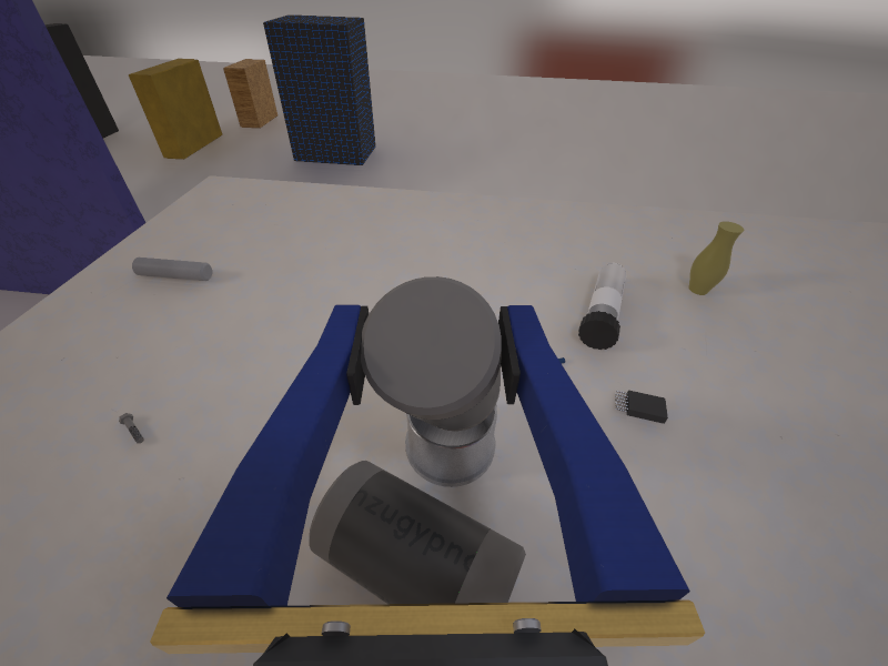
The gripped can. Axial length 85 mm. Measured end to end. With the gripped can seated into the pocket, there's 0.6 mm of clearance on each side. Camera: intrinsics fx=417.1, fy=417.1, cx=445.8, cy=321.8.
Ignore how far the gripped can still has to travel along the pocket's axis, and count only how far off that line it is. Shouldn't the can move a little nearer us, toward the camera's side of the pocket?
No

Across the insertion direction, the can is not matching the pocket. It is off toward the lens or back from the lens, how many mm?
Toward the lens, 1.6 mm.

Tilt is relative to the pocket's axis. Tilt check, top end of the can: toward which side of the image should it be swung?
Right

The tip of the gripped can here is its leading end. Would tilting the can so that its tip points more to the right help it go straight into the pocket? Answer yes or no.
no

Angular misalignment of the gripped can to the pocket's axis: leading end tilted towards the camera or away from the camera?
away

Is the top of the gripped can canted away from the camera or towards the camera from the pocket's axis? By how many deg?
towards, 31 degrees

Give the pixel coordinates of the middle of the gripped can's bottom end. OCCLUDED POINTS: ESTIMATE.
(455, 385)

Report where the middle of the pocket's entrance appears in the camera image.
(451, 407)

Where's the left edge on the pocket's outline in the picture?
(409, 405)

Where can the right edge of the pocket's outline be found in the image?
(494, 410)

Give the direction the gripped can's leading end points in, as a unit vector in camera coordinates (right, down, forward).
[0.12, 0.30, 0.95]

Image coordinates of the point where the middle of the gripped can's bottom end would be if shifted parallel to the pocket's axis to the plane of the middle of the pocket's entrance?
(453, 410)

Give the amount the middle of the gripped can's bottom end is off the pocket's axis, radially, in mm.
1.9 mm
